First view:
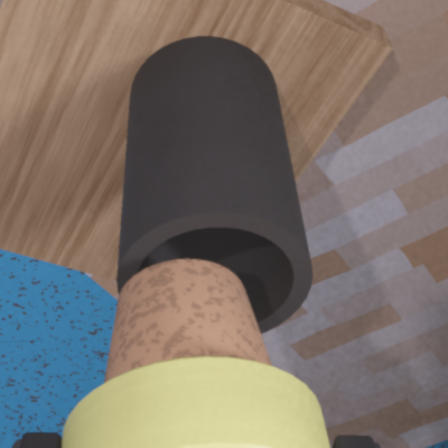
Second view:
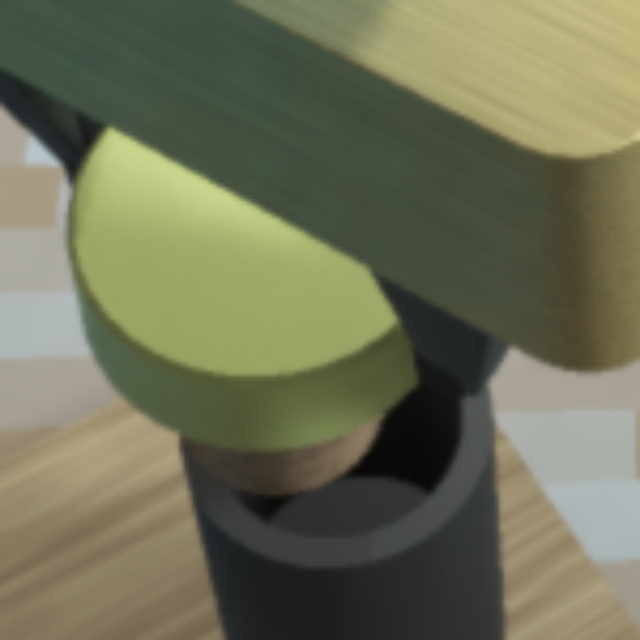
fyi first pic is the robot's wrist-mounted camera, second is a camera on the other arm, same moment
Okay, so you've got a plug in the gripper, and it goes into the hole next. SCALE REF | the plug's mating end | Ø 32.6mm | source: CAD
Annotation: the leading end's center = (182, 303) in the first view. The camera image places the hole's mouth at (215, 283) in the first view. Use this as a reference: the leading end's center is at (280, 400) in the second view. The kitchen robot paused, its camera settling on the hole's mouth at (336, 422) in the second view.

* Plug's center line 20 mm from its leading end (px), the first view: (189, 386)
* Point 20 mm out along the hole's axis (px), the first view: (220, 365)
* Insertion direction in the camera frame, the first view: [-0.04, -0.65, 0.76]
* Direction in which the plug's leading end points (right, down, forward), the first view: [-0.10, -0.65, 0.75]
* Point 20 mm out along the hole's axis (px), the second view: (324, 340)
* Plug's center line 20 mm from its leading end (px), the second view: (273, 321)
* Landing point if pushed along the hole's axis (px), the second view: (282, 411)
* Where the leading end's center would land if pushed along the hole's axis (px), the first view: (181, 292)

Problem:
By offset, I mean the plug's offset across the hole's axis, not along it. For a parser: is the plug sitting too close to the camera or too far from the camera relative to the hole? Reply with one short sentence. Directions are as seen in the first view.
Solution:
It is too far from the camera.

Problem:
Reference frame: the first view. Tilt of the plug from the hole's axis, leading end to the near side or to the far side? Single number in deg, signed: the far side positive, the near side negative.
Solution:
0

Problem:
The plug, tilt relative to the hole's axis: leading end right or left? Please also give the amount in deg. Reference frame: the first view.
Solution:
Left, 3 degrees
